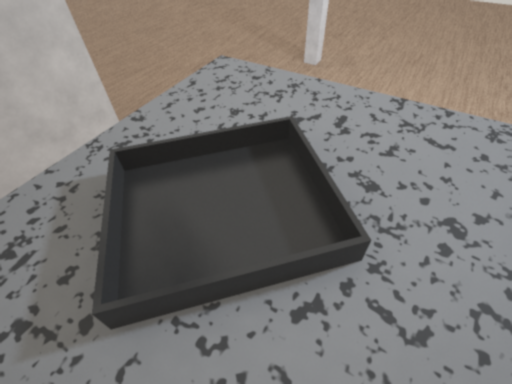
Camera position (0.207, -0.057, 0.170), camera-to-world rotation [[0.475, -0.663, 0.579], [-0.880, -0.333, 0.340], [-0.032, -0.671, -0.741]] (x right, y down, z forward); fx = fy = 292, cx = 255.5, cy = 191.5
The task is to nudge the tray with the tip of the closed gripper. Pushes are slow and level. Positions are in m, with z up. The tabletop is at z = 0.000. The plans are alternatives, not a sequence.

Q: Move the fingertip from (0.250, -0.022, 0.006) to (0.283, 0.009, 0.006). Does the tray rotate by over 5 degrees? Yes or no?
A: No

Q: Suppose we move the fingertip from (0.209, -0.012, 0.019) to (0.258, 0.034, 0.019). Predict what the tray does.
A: It slides, and turns clockwise by about 10° (seen from above).

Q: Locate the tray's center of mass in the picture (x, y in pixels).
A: (222, 203)

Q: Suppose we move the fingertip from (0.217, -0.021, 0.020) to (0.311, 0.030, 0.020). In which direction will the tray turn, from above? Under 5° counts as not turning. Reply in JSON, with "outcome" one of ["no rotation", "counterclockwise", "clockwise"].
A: {"outcome": "no rotation"}

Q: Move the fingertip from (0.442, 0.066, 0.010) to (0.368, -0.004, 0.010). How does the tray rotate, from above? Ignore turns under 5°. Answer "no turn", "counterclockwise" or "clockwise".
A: clockwise

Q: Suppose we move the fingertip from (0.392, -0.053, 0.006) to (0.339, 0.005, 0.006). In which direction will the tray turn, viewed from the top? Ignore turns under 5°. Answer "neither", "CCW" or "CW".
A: neither

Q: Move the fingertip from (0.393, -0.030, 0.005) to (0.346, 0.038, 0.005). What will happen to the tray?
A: It slides, and turns counterclockwise by about 20° (seen from above).

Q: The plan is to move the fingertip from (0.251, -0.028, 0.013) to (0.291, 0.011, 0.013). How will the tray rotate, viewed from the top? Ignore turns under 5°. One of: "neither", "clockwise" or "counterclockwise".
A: neither

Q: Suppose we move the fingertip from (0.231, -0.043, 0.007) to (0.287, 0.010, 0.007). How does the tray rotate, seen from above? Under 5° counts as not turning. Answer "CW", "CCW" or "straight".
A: straight

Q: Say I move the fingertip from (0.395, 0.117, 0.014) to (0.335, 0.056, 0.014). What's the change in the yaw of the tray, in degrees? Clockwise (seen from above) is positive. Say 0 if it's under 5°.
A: 0
